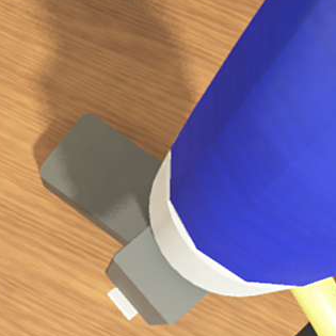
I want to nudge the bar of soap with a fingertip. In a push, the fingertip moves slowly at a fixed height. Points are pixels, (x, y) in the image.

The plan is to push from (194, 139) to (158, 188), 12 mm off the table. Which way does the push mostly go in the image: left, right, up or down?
down

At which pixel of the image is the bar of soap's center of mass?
(112, 183)

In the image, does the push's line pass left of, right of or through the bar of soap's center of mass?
Right of it

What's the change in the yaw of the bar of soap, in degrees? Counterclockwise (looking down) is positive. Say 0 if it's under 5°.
-16
